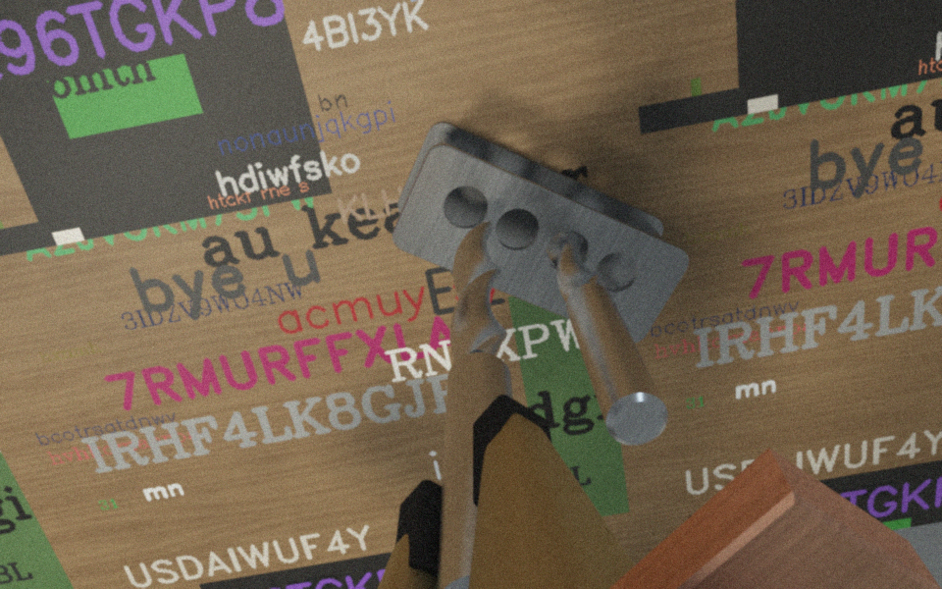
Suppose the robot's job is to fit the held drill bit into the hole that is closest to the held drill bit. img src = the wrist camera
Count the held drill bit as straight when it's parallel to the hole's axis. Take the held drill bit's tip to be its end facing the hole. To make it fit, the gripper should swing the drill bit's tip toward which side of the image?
Left

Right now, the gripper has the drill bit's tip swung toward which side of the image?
Right

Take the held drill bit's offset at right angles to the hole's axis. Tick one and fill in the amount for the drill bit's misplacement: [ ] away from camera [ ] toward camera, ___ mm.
Away from camera, 2 mm

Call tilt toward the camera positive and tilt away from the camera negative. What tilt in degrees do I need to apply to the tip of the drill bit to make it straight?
-3°

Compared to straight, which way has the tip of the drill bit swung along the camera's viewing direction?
Toward the camera

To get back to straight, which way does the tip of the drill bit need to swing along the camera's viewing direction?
Away from the camera

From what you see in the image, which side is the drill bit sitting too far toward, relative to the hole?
The right

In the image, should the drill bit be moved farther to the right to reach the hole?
No

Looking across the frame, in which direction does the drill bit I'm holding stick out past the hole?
To the right.
